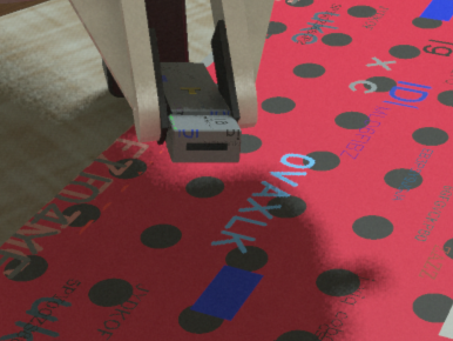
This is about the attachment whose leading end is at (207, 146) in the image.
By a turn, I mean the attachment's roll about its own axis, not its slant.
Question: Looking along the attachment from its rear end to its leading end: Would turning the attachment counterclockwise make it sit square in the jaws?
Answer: No
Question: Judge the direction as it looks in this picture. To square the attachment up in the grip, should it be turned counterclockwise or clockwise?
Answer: Counterclockwise
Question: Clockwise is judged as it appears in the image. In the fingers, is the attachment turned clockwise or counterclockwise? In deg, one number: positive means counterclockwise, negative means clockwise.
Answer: -8
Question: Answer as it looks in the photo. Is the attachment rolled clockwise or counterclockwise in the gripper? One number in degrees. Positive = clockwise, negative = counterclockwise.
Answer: +8
